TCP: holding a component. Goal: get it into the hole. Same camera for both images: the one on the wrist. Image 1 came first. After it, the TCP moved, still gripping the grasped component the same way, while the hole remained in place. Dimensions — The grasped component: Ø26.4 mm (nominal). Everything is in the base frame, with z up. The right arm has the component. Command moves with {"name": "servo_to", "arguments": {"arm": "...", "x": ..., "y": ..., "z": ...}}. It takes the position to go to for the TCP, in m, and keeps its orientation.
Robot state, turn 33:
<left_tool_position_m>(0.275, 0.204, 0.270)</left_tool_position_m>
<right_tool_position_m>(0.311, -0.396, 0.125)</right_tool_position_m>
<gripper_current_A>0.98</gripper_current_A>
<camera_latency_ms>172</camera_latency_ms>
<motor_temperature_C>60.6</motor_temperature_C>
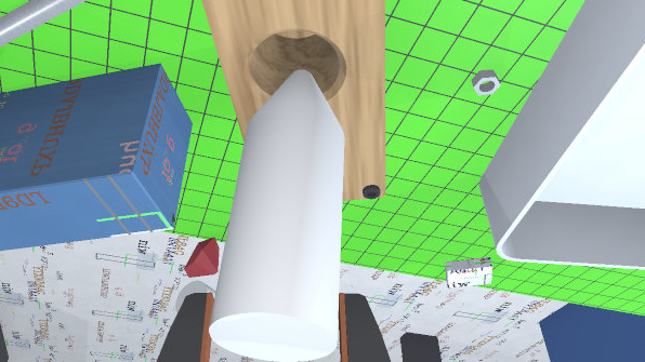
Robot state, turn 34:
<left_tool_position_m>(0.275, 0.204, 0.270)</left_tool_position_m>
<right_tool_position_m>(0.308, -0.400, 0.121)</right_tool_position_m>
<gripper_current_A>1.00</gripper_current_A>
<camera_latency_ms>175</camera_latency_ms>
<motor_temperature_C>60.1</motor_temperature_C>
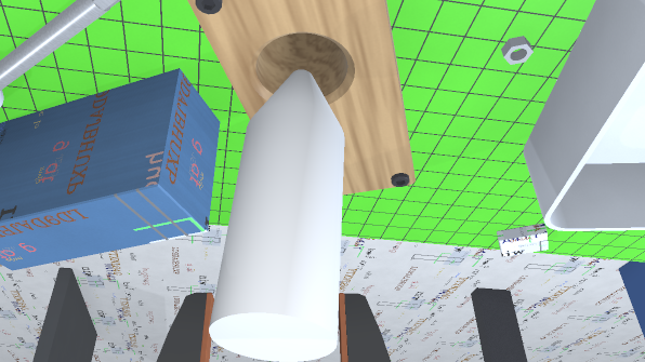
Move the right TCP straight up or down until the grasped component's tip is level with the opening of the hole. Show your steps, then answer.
Now at (0.308, -0.400, 0.121)
Move by (0.000, 0.000, -0.002)
x: 0.308 + 0.000 = 0.308
y: -0.400 + 0.000 = -0.400
z: 0.121 - 0.002 = 0.119
Answer: {"name": "servo_to", "arguments": {"arm": "right", "x": 0.308, "y": -0.400, "z": 0.119}}
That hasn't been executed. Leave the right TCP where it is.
{"name": "servo_to", "arguments": {"arm": "right", "x": 0.308, "y": -0.400, "z": 0.121}}
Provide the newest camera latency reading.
175 ms
